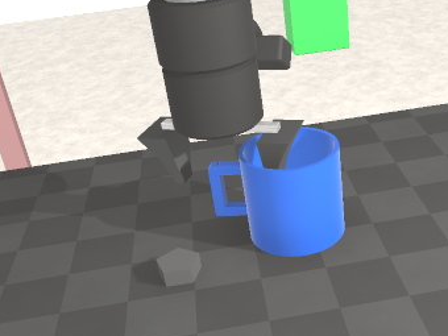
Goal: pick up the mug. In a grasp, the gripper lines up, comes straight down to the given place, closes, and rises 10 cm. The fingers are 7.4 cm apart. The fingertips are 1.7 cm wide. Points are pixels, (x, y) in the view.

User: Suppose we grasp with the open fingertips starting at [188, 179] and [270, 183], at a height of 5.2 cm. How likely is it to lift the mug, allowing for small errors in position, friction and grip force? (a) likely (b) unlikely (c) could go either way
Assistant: a
